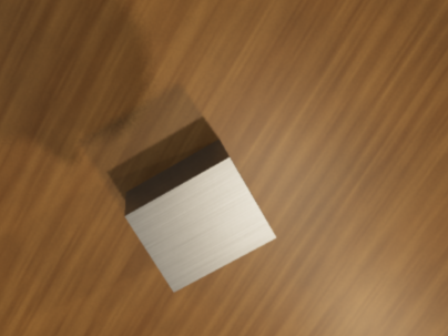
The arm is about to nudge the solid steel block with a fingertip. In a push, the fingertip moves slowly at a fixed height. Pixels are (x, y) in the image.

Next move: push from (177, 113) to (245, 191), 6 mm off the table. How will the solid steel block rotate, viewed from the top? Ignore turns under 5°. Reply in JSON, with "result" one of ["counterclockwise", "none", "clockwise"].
{"result": "clockwise"}
